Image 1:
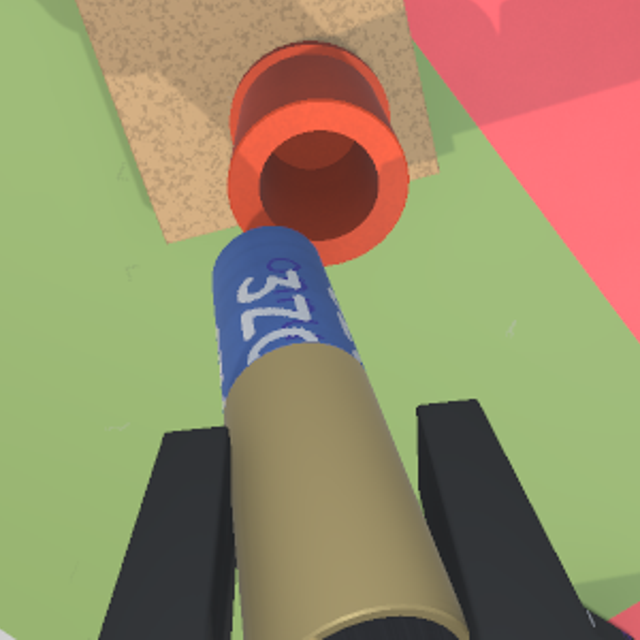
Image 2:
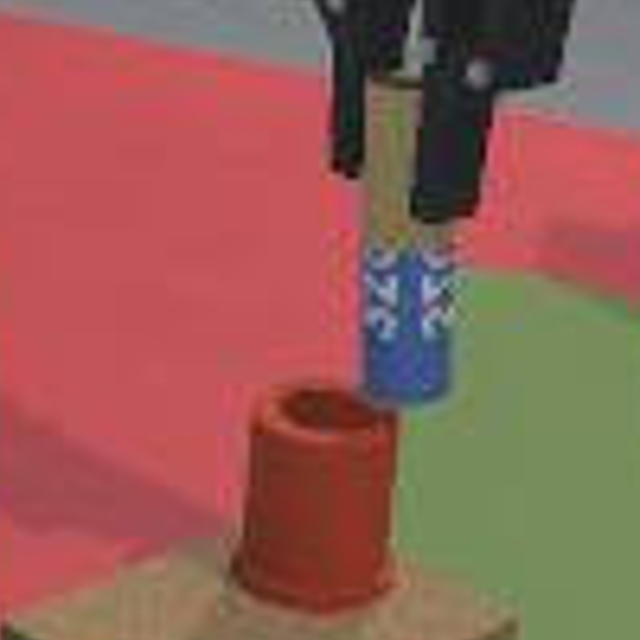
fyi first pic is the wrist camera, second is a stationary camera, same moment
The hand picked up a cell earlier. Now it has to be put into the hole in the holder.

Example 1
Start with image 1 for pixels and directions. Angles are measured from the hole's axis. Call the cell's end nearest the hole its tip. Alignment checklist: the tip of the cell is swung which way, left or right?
left
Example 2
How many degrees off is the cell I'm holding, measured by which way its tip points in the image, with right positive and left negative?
-8°
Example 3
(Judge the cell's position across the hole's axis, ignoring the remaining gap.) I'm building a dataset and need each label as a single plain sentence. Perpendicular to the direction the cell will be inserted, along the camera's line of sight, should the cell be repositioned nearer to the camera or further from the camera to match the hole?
It should be repositioned nearer to the camera.
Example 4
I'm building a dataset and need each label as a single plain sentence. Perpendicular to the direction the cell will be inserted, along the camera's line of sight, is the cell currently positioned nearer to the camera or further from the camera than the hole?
It is positioned further from the camera.
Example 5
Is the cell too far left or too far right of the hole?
left
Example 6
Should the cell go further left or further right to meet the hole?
right
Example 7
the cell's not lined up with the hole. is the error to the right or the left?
to the left
